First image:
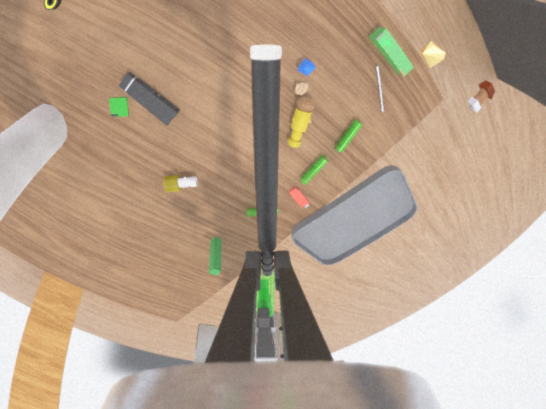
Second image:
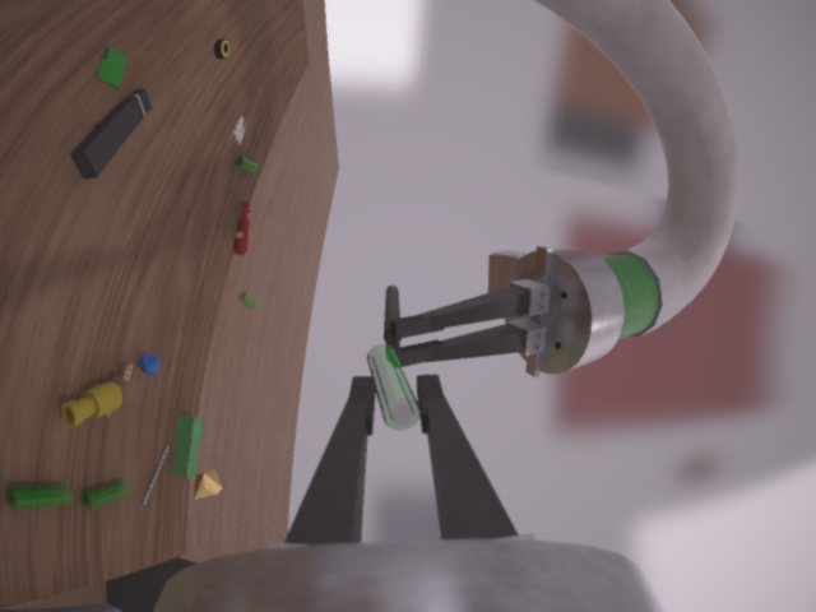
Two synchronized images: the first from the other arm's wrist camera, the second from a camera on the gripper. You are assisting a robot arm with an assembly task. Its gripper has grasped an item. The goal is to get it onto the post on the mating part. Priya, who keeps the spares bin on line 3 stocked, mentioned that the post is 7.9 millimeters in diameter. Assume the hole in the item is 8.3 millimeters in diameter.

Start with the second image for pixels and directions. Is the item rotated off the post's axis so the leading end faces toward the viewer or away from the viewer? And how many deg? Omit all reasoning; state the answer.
Away, 1.1°

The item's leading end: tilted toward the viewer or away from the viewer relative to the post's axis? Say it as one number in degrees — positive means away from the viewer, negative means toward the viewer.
1.1

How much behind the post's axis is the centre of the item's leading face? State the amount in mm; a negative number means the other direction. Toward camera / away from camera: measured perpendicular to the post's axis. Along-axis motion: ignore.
-1.5

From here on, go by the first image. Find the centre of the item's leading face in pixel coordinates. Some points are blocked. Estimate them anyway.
(264, 268)

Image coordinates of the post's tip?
(267, 272)

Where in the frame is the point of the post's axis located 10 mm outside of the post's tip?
(267, 280)

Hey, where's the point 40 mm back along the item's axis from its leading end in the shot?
(265, 303)

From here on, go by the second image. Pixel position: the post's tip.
(393, 357)

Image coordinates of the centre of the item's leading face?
(381, 357)

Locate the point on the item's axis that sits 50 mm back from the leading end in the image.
(401, 412)

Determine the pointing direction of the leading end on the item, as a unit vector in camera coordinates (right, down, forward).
[-0.21, -0.27, 0.94]

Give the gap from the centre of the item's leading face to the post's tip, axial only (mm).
3.1 mm

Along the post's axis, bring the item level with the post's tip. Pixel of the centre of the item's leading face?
(381, 354)

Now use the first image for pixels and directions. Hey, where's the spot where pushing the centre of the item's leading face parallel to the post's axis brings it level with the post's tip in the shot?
(264, 265)

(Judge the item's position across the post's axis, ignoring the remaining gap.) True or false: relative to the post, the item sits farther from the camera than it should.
True

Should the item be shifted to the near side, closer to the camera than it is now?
Yes
